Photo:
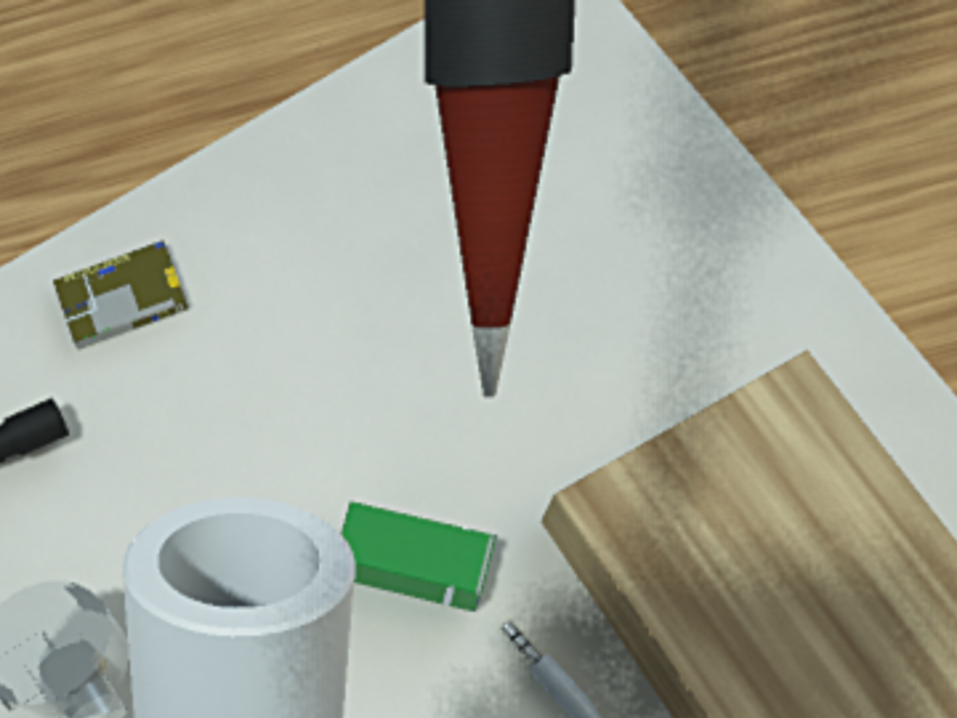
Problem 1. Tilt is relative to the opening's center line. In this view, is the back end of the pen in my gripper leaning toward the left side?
Yes
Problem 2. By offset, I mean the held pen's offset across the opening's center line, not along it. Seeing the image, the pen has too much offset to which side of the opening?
The right
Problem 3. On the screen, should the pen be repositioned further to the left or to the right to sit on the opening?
It should be repositioned further to the left.
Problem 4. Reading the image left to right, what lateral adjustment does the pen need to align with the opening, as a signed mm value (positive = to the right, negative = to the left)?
-17 mm
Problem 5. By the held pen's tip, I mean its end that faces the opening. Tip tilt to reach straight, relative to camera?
8.8° away from the camera.
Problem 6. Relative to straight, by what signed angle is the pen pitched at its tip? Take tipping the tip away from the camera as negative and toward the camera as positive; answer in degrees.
+8.8°
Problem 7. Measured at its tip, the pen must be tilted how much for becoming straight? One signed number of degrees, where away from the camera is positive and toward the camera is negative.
+8.8°
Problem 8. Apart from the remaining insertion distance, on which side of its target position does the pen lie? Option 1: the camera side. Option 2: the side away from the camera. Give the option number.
1
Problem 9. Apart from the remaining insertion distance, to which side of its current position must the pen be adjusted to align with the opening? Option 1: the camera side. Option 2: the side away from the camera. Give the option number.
2
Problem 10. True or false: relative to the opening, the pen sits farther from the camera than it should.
False
